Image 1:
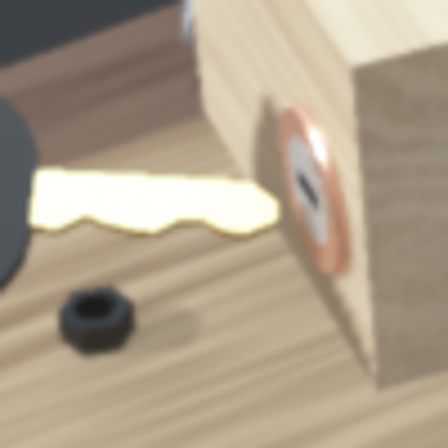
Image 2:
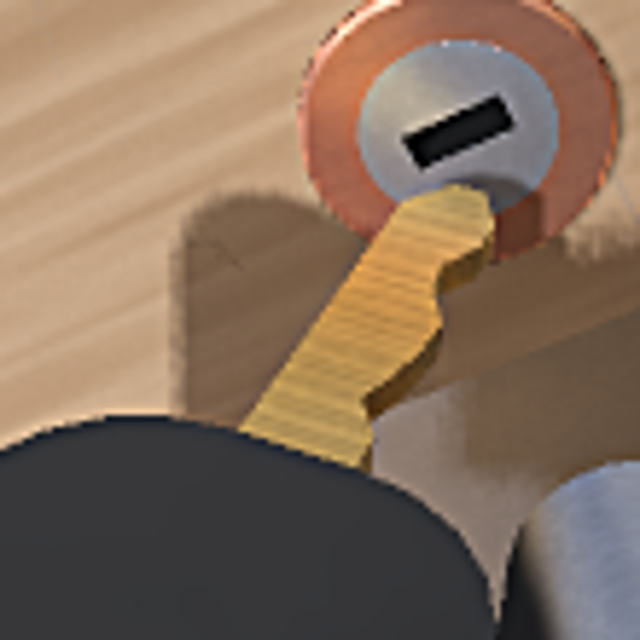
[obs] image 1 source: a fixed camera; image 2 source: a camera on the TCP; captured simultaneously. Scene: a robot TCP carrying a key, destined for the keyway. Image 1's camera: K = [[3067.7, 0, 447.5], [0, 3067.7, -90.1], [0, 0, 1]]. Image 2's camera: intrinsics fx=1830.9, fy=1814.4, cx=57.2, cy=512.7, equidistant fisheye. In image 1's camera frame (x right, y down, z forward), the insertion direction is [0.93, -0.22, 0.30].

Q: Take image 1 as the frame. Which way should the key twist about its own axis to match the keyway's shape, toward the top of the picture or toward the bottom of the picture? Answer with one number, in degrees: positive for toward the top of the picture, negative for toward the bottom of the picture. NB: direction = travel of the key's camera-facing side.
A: 31
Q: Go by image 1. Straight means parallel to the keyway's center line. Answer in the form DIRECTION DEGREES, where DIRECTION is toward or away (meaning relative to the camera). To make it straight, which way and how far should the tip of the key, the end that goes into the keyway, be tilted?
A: away 14
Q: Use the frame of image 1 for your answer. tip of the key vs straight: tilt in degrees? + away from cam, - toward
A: -14°
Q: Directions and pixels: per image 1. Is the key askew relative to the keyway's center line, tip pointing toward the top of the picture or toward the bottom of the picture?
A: down
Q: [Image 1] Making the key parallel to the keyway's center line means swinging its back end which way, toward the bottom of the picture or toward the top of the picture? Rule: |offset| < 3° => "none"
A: down
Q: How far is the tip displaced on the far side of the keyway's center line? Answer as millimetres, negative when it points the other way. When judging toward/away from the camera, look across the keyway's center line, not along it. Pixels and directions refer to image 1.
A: 2.5
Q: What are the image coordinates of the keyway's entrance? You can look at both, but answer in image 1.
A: [308, 190]
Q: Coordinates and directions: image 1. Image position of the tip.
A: [276, 215]
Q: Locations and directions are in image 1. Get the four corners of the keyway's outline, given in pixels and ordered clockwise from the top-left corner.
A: [297, 165], [317, 196], [319, 215], [299, 184]
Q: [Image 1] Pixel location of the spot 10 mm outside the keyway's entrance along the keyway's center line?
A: [221, 213]
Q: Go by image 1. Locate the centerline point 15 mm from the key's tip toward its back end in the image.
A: [139, 208]
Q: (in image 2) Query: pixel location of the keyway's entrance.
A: [459, 132]
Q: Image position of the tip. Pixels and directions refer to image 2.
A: [468, 204]
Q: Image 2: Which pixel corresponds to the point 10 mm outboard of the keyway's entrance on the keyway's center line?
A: [469, 211]
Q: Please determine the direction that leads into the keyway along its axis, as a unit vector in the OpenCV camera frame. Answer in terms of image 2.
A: [0.13, -0.62, 0.77]
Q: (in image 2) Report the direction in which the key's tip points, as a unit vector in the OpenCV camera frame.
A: [0.49, -0.62, 0.61]
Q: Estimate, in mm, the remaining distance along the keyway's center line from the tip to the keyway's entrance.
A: 3.6 mm
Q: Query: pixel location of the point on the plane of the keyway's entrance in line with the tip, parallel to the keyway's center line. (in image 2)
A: [465, 175]
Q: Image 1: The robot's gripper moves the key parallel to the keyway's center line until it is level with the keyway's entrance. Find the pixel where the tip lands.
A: [307, 207]
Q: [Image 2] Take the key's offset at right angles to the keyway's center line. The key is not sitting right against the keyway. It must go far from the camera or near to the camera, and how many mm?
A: Near to the camera, by 3.1 mm.
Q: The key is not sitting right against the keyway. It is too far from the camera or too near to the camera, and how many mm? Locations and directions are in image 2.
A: Too far from the camera, by 3.1 mm.
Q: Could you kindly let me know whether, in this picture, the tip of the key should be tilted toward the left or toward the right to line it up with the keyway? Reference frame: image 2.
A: The tip should be tilted toward the left.
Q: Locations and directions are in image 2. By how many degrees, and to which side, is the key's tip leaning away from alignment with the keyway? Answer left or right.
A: 23 degrees, right
